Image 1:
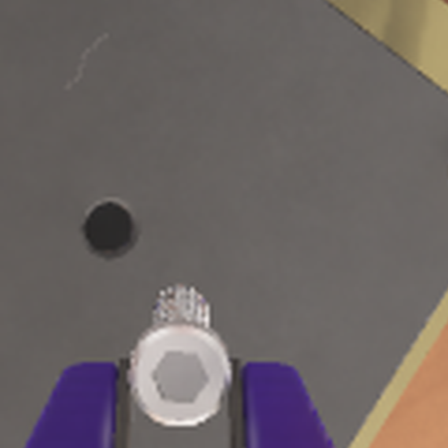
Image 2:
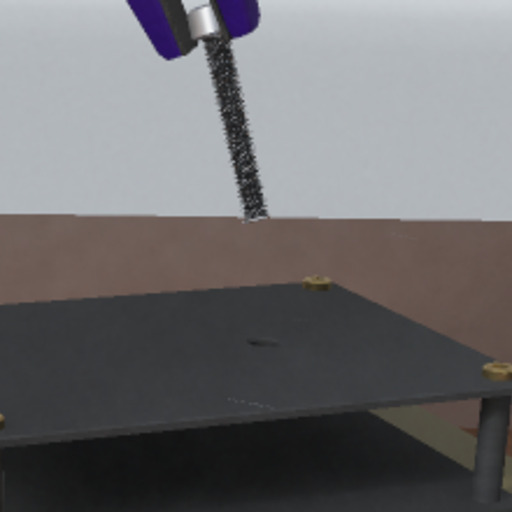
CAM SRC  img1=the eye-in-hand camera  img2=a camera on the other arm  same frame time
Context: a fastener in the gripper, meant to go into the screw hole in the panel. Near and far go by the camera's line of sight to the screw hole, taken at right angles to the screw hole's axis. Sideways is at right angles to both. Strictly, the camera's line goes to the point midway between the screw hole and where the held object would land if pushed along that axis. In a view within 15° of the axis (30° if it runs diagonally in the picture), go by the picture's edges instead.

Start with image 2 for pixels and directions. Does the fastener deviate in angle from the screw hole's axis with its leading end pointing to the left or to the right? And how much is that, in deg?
16 deg right
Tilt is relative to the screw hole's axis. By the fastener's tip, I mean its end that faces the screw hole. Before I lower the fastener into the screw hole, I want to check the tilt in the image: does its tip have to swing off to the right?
No
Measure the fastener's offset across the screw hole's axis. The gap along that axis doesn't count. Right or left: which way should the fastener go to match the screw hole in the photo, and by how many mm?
Right, 2 mm
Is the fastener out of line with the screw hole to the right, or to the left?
left
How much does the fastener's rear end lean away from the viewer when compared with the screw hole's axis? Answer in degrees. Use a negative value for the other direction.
11
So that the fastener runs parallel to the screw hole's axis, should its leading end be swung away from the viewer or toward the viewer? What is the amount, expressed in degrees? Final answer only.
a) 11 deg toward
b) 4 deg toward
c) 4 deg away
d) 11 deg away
d
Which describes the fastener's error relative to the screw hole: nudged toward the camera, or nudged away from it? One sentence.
It's nudged toward the camera.
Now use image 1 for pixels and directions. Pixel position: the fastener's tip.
(181, 311)
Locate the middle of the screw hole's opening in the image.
(110, 228)
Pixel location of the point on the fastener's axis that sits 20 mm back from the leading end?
(180, 345)
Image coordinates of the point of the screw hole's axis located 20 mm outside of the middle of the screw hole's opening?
(173, 254)
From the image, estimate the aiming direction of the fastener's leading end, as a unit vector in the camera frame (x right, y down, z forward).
[0.00, -0.08, 1.00]
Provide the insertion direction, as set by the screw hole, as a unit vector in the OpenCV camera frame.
[-0.33, -0.10, 0.94]
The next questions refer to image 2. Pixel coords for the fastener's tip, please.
(257, 220)
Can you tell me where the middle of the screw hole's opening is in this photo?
(264, 341)
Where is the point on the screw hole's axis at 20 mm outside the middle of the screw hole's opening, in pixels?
(270, 225)
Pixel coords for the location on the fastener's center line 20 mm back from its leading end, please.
(229, 98)
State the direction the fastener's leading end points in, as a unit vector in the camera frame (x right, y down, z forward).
[0.24, 0.95, 0.21]
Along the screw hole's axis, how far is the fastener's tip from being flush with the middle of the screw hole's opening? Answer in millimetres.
22 mm
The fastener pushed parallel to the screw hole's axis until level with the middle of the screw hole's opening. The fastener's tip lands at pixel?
(251, 348)
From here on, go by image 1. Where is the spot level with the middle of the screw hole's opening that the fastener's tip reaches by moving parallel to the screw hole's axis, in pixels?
(113, 277)
